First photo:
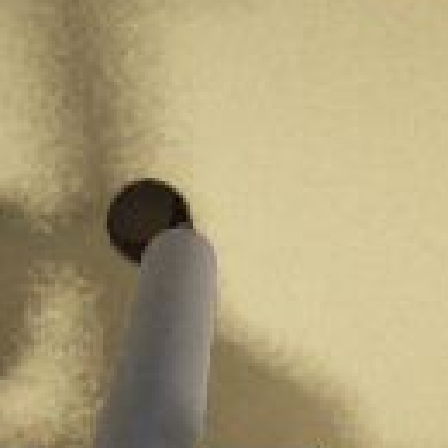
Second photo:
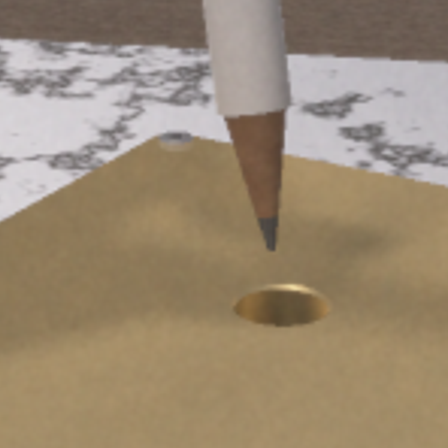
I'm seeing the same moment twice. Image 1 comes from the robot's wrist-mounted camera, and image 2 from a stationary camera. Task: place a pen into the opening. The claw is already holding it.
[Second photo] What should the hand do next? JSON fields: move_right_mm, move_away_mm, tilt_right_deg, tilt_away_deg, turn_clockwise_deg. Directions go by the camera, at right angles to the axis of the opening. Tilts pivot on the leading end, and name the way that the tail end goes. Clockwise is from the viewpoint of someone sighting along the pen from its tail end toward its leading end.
{"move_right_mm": 1.4, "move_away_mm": 4.8, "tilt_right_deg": 8, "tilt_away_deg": -12, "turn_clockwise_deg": 0}
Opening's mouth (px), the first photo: (148, 223)
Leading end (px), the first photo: (187, 223)
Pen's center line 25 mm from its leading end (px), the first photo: (177, 282)
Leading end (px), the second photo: (271, 250)
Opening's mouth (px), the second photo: (281, 304)
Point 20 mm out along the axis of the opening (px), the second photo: (283, 160)
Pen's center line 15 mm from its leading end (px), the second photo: (257, 133)
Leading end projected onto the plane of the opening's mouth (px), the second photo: (270, 320)
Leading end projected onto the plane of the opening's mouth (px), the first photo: (181, 218)
